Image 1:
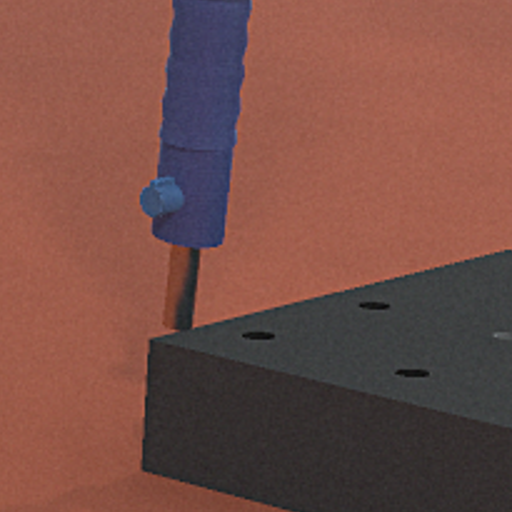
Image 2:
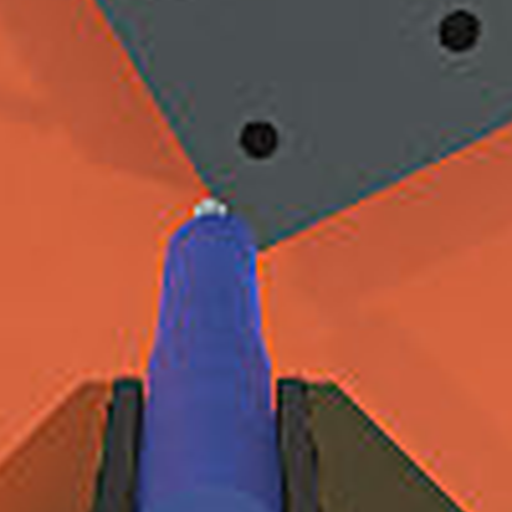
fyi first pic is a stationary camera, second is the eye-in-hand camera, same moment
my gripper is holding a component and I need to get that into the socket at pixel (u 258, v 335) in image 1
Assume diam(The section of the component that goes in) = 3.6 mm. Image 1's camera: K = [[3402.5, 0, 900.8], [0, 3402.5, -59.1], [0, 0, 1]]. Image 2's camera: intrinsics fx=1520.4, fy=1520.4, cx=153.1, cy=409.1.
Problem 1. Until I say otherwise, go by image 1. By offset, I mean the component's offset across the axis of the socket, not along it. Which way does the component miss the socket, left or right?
left
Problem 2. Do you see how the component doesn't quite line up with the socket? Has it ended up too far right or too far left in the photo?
It's ended up too far left.
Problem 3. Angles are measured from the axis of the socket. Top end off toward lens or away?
toward
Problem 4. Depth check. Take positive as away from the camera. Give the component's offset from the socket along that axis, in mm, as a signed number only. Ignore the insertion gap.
+1.9
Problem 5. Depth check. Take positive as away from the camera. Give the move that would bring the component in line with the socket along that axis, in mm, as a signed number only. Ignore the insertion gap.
-1.9
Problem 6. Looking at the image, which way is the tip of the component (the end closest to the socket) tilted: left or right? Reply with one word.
left
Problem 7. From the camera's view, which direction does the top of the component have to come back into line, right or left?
Left
